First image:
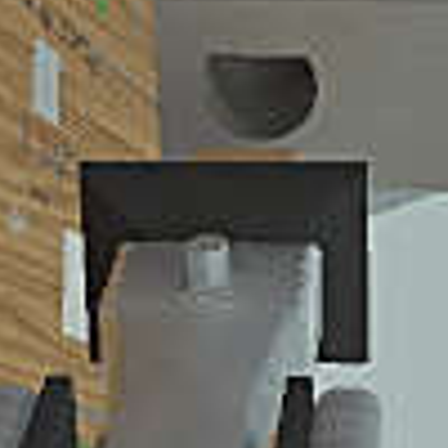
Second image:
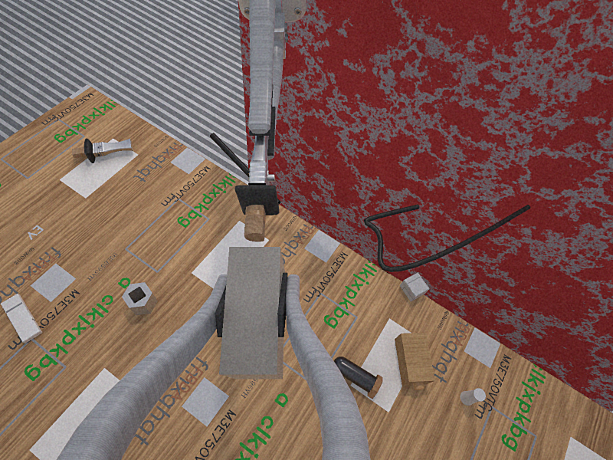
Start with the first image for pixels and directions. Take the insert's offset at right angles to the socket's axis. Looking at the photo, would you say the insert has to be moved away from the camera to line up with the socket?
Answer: No
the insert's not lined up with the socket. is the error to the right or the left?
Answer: to the right
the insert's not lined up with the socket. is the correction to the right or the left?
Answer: to the left
